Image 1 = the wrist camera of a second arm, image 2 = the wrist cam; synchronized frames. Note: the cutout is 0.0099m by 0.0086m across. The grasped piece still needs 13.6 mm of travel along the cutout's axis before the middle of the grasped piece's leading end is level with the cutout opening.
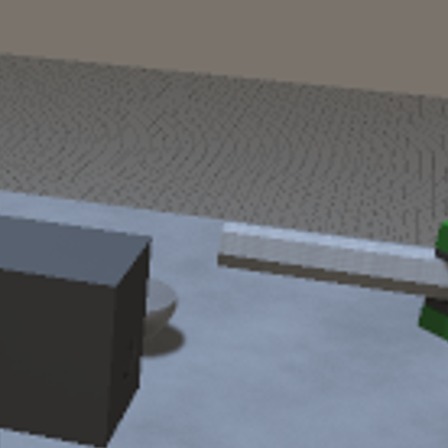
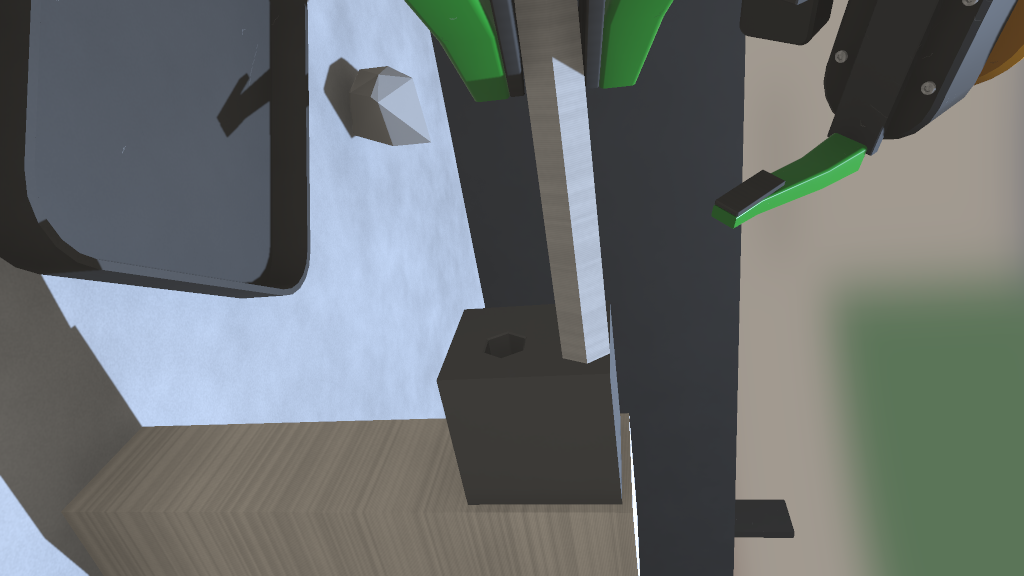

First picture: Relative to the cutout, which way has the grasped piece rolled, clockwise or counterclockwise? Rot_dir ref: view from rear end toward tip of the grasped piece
counterclockwise
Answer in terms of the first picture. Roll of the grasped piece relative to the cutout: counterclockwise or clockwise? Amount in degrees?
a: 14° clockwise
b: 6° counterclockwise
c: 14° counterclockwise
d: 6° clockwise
b
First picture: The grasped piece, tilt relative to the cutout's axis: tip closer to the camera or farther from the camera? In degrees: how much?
0°
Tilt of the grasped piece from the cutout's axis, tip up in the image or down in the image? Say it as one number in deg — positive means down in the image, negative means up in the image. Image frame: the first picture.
0
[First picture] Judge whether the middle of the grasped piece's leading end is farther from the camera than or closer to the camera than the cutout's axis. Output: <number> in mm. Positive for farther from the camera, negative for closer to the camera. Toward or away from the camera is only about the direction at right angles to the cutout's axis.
13.1
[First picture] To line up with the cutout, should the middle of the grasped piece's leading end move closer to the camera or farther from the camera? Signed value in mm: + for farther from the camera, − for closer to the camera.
-13.1
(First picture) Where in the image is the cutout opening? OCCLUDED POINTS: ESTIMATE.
[129, 360]
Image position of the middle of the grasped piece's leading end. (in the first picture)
[221, 244]
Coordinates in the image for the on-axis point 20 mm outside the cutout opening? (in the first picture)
[220, 376]
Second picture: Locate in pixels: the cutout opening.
[504, 344]
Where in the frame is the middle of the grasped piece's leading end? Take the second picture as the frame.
[585, 347]
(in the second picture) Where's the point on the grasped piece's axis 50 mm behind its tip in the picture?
[551, 52]
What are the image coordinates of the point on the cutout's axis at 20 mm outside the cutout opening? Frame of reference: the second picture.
[490, 265]
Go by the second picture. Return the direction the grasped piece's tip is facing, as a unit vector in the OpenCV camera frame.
[0.15, 0.88, 0.46]
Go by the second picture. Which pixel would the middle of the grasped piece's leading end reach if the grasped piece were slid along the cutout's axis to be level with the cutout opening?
[592, 408]
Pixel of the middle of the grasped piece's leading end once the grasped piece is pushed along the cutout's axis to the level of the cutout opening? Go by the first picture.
[161, 235]
